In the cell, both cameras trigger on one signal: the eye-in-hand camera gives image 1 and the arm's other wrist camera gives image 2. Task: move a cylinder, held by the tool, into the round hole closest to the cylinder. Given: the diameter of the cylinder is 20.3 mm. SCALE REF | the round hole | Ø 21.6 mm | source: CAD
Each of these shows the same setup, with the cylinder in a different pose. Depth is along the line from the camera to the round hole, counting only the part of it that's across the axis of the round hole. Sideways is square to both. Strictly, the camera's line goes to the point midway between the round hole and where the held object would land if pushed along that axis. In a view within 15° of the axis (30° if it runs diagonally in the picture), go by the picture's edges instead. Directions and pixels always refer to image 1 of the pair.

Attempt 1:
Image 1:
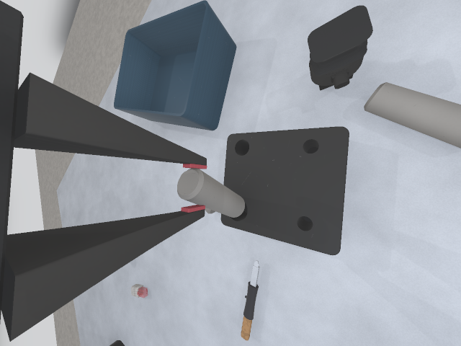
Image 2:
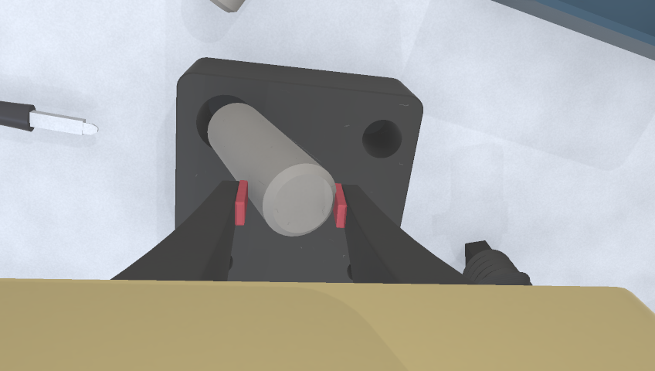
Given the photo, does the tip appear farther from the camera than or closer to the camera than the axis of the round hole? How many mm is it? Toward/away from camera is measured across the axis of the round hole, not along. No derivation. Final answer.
closer, 1.7 mm
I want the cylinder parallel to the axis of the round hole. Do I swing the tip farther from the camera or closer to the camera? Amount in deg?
closer, 8.0°

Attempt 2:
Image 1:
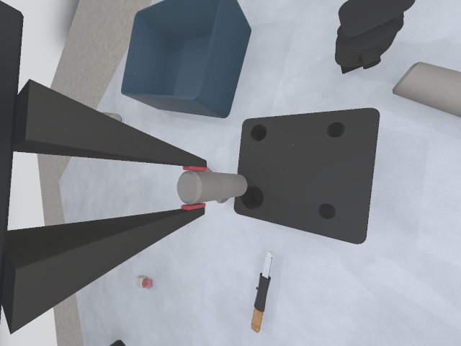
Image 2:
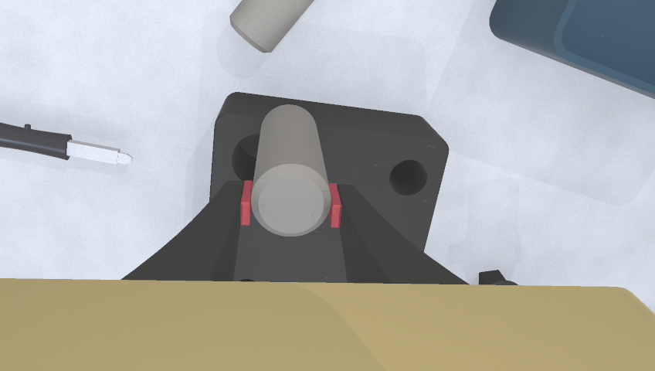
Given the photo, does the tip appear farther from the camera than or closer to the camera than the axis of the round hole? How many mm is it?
farther, 11.0 mm
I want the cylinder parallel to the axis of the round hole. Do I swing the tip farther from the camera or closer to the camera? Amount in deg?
0.0°

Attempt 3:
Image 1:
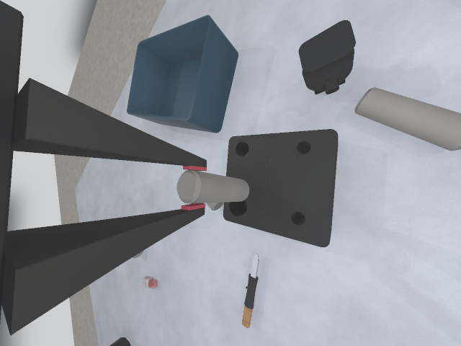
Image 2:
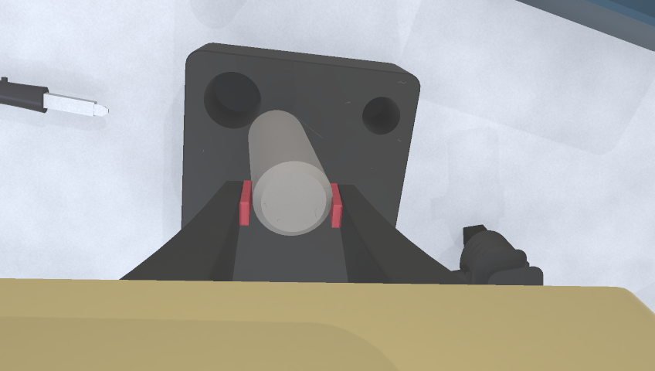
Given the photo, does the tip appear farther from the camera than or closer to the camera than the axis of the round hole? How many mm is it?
closer, 13.7 mm
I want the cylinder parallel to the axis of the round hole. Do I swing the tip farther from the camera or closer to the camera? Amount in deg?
closer, 1.2°

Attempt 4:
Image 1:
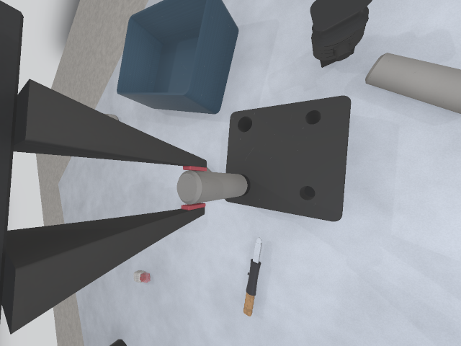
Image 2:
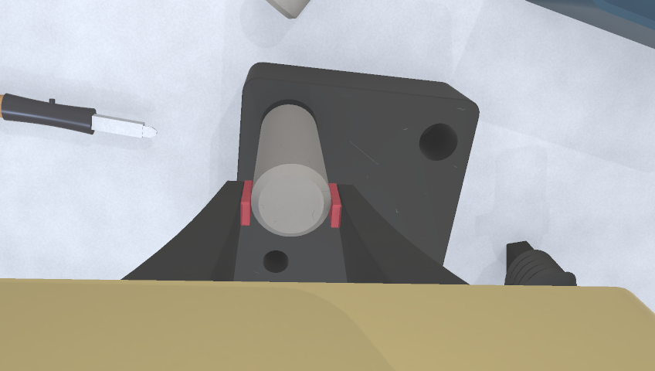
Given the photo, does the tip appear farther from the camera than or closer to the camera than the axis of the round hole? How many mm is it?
0.0 mm
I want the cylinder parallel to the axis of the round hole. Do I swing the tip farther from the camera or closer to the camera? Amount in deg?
0.0°
